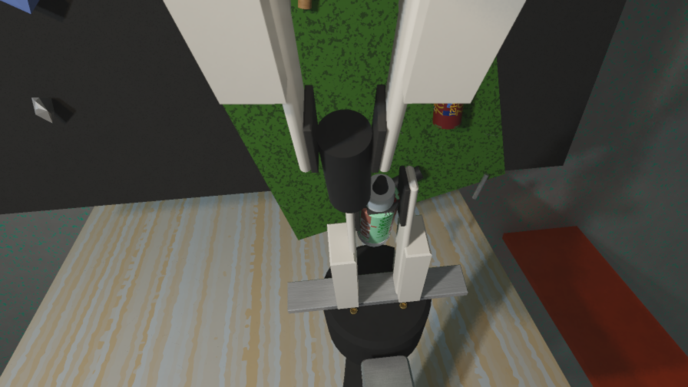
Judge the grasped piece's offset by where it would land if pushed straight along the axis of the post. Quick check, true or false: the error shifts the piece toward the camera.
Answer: True

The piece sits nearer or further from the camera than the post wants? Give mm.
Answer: Nearer, 8.1 mm.

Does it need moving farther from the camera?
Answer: Yes.

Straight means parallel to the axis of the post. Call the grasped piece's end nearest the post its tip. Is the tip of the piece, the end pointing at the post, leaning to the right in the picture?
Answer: Yes

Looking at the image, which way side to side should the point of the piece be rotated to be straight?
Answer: Left

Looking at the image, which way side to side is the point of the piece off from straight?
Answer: Right

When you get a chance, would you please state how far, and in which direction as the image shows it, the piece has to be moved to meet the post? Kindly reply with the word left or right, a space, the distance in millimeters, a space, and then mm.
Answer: right 13.2 mm

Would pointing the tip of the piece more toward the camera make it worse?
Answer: Yes

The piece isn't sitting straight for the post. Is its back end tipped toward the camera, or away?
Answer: Away

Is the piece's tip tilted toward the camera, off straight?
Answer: Yes.
